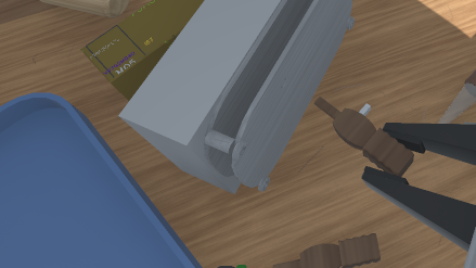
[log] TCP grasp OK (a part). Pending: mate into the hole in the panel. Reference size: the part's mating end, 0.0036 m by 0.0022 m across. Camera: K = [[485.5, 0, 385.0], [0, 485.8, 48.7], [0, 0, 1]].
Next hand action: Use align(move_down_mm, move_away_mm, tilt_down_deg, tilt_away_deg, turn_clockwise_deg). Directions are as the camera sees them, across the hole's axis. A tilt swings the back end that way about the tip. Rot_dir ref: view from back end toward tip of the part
align(-1.3, -4.1, -14, 8, 0)
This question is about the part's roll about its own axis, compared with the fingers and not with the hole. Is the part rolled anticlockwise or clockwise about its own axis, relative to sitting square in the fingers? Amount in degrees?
Hard to tell from this view: somewhere between 31° clockwise and 20° anticlockwise. I'd look again from closer, or from another side.
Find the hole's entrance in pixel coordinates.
(283, 83)
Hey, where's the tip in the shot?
(317, 100)
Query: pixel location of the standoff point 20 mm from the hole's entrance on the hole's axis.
(333, 102)
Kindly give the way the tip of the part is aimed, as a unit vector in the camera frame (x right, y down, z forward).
[-0.78, -0.52, 0.33]
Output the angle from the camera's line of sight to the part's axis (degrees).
67°
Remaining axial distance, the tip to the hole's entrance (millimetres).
13 mm
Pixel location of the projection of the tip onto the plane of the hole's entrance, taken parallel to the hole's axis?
(286, 87)
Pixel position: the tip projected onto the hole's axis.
(315, 96)
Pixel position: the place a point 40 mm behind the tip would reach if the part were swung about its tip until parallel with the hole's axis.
(417, 140)
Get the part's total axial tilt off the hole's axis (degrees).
16°
